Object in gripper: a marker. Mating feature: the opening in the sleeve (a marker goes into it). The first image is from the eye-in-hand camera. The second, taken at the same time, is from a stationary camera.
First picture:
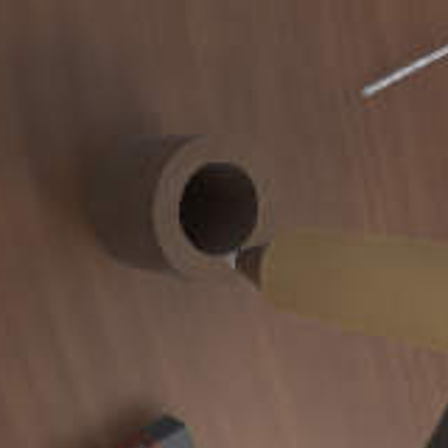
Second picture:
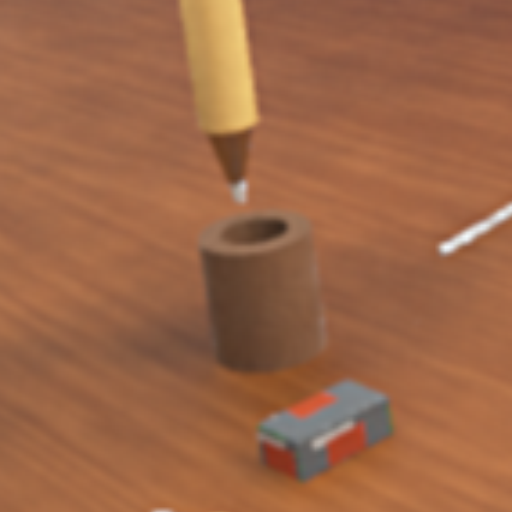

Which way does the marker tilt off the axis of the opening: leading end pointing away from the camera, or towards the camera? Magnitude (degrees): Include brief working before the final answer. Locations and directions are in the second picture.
If it were straight, the marker would be seen about 70° from end-on
It's seen about 70° from end-on
Its tail end leans 70 - 70 = 0°
Final answer: 0°
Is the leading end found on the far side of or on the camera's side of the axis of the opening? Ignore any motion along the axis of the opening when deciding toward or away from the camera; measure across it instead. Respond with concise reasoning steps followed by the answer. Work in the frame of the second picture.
The second picture: leading end at (239, 201), opening at (254, 231)
The first picture: leading end at (229, 258), opening at (219, 208)
Let g be the gap along the axis, d the offset away from the second picture's camera, and s the offset to the right in the second picture
s ≈ -3.0 mm
In the second picture it looks 9.0 mm out along the axis: 0.93 g + 0.36 d = 9.0
In the first picture it looks 10.1 mm across the axis (down is positive): -0.99 d + 0.17 s = 10.1
Solving: g = 13.8 mm, d = -10.7 mm
Final answer: Camera's side
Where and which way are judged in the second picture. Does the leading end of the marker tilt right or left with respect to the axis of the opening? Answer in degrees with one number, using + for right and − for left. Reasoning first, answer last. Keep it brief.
Leading end at (239, 201)
50 mm back along its center line: (215, 35)
If it were straight, that would be at (215, 35)
The difference has a component of 0.0 px right
At about 3.57 px/mm, that's 0.0 / 3.57 = 0.0 mm
Its tail end leans asin(0.0 / 50) = 0° that way
Final answer: 0
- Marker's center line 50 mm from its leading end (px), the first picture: (388, 286)
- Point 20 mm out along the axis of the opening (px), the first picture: (269, 213)
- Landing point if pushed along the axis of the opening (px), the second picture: (246, 246)
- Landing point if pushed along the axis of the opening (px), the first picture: (197, 253)
